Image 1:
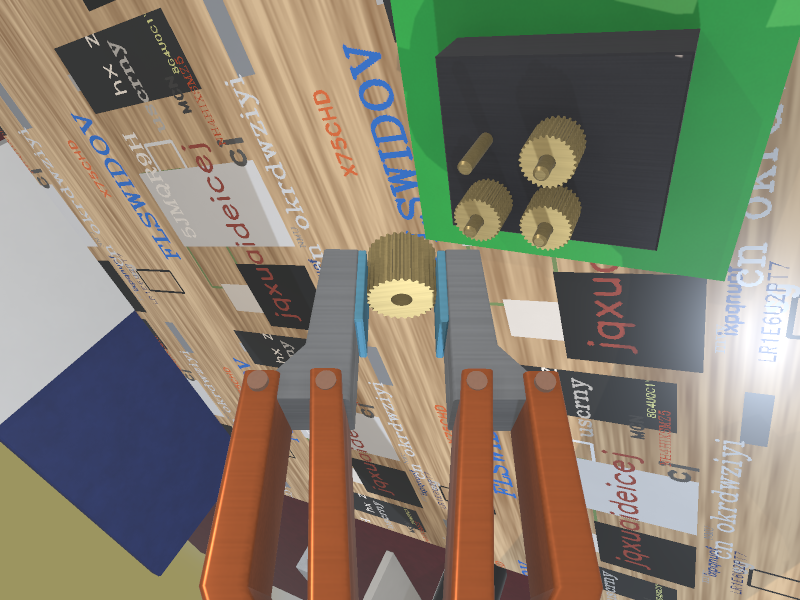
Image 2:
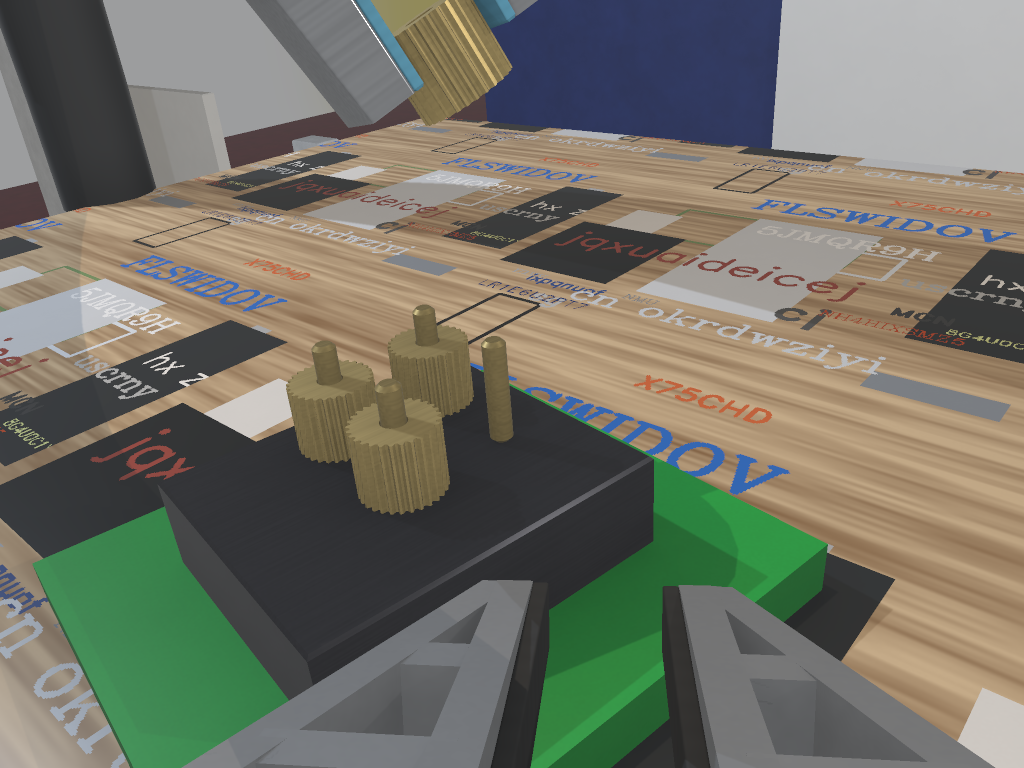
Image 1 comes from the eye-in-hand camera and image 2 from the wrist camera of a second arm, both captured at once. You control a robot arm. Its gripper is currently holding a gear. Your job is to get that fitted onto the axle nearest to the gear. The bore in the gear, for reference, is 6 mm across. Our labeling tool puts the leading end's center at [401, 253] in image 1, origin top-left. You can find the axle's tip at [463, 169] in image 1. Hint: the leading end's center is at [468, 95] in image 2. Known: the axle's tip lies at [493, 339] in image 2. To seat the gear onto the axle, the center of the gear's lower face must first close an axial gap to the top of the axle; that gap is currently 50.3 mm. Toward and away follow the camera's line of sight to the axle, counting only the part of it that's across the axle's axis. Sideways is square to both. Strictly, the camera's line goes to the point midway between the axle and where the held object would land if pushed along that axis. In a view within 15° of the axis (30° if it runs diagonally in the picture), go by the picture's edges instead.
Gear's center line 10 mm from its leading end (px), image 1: [401, 281]
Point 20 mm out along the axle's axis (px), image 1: [441, 198]
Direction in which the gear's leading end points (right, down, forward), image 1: [0.00, -0.83, 0.56]
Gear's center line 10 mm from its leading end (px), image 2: [438, 47]
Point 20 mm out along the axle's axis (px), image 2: [484, 250]
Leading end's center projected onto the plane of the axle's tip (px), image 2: [490, 337]
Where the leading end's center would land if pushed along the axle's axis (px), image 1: [463, 171]
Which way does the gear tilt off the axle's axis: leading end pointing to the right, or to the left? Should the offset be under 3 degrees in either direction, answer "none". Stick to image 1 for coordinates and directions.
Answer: Left
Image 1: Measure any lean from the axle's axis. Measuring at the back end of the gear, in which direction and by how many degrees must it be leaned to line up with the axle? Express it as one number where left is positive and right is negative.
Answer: +28°
